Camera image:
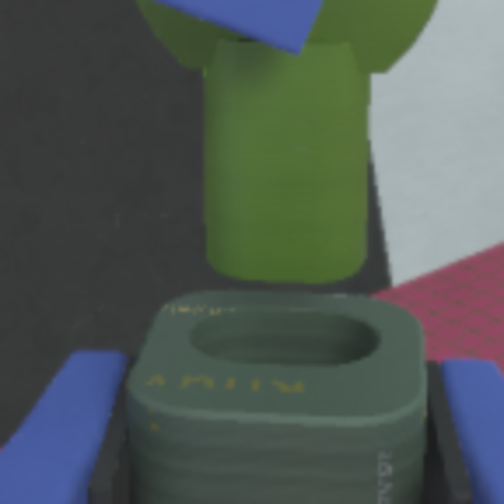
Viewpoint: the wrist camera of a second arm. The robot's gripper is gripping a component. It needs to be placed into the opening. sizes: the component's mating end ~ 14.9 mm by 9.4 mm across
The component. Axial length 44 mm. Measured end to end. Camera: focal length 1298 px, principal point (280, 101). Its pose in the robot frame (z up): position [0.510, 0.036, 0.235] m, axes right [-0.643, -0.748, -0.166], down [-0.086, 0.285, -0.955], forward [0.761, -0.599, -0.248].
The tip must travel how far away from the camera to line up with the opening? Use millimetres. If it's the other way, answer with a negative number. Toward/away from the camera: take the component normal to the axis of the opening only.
-6

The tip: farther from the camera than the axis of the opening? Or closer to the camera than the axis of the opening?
farther

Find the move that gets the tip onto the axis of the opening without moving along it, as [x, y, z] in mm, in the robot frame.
[-4.4, 3.8, 0.0]

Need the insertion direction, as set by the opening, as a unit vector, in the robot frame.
[0.12, 0.13, -0.98]

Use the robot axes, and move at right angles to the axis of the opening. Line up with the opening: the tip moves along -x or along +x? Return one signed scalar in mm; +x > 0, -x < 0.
-4

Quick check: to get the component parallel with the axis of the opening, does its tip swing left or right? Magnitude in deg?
0.3° left

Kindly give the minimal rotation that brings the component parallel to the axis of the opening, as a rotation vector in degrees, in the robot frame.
[2, 2, 1]

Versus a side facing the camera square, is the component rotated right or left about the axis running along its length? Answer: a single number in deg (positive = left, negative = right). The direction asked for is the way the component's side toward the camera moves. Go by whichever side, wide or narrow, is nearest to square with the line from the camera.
4.4

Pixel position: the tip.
(285, 260)

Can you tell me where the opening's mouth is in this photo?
(284, 334)

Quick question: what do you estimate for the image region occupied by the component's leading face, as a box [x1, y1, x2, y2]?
[210, 239, 360, 282]

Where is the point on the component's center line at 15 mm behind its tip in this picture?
(286, 108)

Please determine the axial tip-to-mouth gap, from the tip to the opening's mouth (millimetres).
5

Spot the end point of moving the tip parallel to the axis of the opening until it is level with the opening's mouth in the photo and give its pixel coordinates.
(284, 307)
